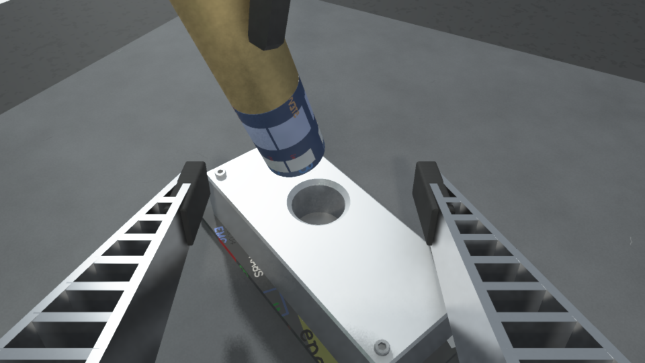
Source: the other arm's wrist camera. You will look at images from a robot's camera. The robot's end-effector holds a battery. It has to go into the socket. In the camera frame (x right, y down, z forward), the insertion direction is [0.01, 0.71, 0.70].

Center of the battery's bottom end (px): [295, 152]
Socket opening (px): [318, 200]
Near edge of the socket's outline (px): [319, 221]
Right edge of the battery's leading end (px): [325, 146]
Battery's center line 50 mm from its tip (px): [238, 34]
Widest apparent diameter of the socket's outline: 54 px
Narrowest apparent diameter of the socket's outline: 40 px
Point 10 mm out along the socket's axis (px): [318, 183]
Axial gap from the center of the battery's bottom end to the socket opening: 33.7 mm
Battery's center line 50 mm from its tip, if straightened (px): [286, 8]
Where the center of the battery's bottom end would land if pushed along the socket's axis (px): [299, 216]
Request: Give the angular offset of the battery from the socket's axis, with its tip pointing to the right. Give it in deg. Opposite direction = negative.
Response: 14
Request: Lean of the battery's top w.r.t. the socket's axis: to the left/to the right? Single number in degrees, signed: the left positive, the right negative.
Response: 14
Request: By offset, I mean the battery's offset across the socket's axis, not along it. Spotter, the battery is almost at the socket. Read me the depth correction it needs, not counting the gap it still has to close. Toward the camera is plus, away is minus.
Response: -8.0 mm
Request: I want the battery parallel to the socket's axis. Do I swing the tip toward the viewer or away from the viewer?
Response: Toward
